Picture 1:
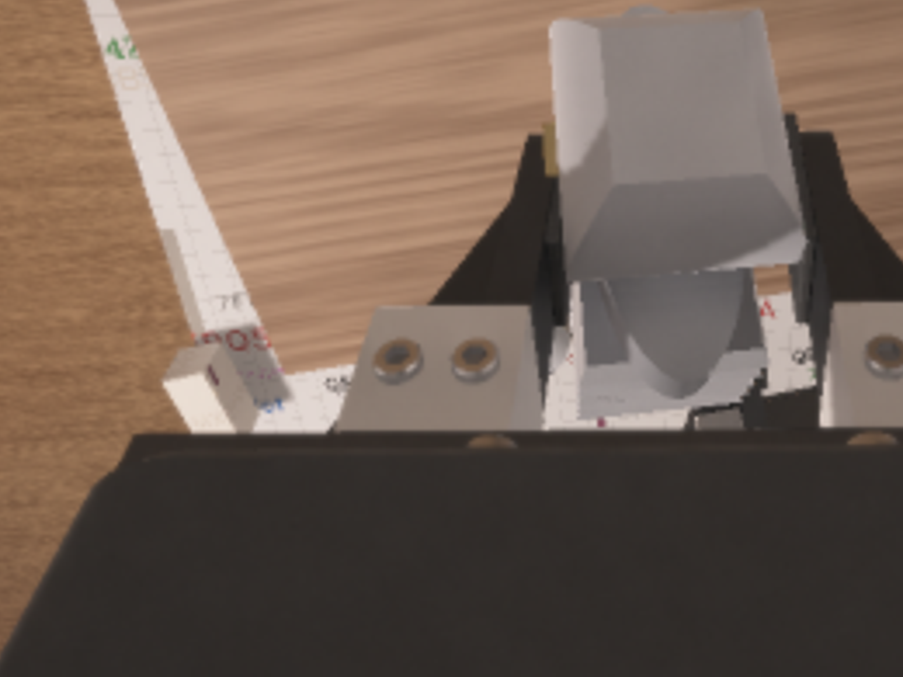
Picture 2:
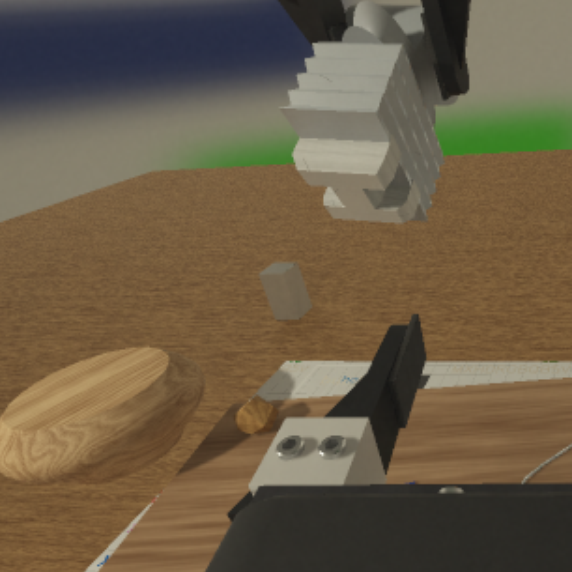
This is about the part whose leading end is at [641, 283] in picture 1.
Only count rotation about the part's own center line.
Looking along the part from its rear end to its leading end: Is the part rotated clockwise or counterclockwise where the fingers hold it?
Counterclockwise
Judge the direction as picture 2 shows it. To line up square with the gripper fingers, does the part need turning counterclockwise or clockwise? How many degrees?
6.7° counterclockwise
